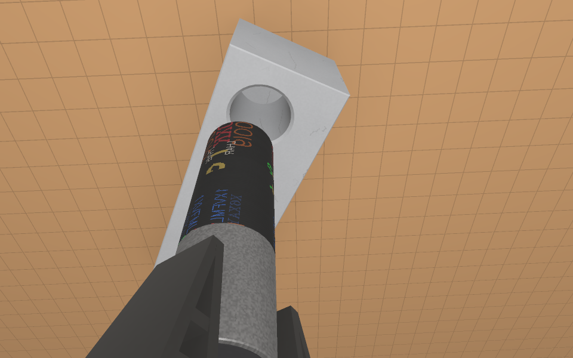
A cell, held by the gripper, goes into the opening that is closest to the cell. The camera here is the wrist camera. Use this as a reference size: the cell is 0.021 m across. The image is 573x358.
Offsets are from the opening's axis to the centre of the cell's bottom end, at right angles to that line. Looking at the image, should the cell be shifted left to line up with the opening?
No
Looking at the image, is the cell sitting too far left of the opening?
Yes
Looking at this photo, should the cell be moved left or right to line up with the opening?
It should be moved right.
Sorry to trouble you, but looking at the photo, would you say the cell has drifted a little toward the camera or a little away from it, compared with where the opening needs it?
away
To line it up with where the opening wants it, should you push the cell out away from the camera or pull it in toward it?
Pull in
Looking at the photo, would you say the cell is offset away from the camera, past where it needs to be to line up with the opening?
Yes
